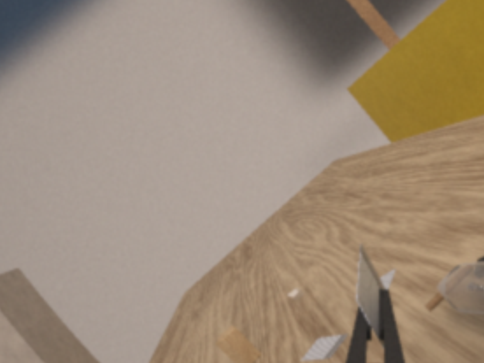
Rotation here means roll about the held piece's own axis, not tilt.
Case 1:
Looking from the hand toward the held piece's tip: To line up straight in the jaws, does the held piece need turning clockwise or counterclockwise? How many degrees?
clockwise, 25.7 degrees

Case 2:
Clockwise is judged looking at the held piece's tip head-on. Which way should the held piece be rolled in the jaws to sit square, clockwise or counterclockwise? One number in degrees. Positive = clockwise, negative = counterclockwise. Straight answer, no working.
-25.7
